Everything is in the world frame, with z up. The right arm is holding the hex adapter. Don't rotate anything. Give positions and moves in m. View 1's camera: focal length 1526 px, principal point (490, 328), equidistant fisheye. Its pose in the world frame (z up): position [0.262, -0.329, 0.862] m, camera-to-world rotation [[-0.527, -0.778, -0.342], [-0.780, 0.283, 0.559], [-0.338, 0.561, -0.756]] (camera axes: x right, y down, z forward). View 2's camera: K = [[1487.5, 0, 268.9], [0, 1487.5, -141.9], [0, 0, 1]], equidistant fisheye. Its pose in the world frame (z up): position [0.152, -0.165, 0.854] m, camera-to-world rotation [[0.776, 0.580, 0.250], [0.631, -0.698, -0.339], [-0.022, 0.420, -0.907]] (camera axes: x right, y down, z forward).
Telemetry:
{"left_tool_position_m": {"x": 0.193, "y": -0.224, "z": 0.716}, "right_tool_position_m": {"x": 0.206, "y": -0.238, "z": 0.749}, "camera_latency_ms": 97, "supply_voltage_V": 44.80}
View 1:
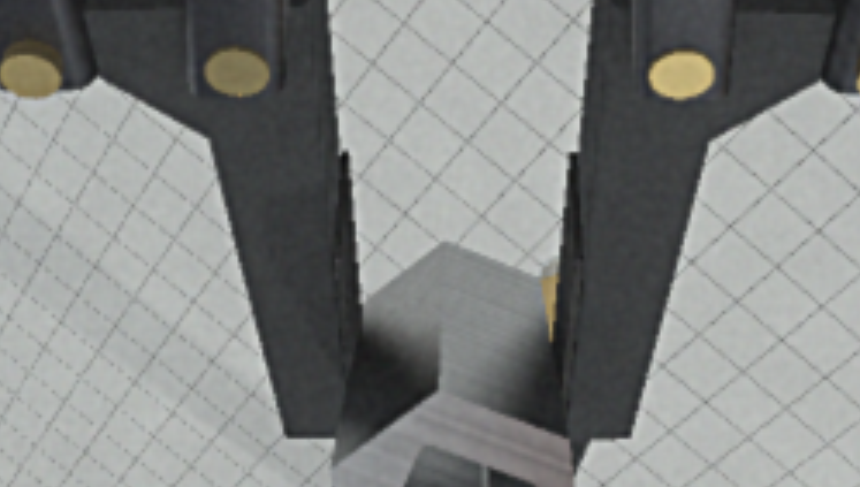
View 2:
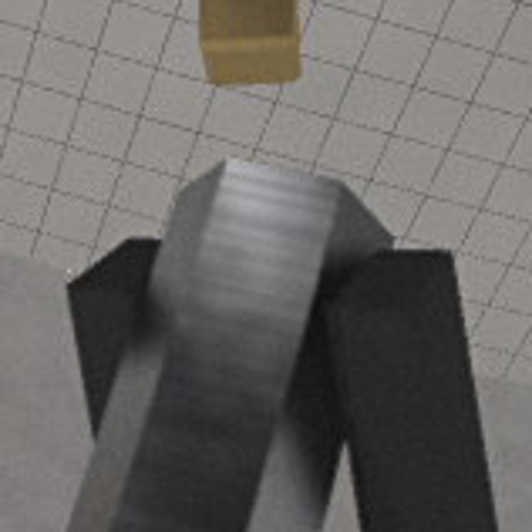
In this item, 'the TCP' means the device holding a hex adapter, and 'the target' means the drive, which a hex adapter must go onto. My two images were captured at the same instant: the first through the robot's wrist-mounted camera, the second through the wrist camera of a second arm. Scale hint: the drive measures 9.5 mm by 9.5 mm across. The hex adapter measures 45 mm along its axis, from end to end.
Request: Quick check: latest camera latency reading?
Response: 97 ms
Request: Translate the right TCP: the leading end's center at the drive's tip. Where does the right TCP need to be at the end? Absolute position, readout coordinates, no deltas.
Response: {"x": 0.197, "y": -0.233, "z": 0.738}
